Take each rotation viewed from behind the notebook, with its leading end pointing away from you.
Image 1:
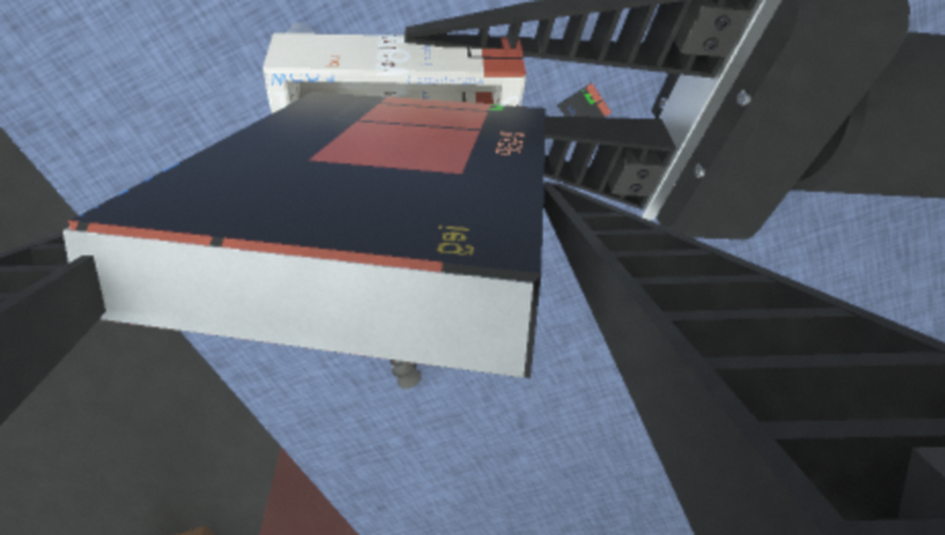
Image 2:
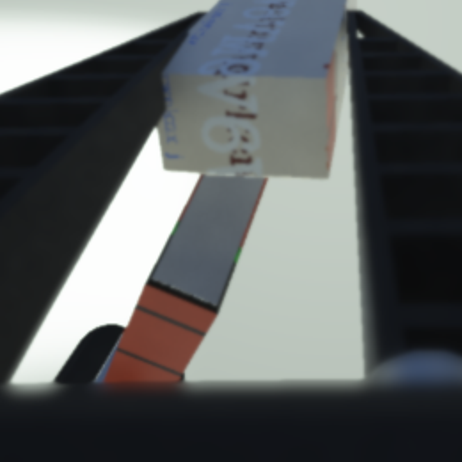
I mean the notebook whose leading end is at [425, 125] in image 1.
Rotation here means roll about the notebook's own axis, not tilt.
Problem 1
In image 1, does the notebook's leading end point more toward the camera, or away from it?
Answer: away

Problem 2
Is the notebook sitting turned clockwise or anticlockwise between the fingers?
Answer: clockwise
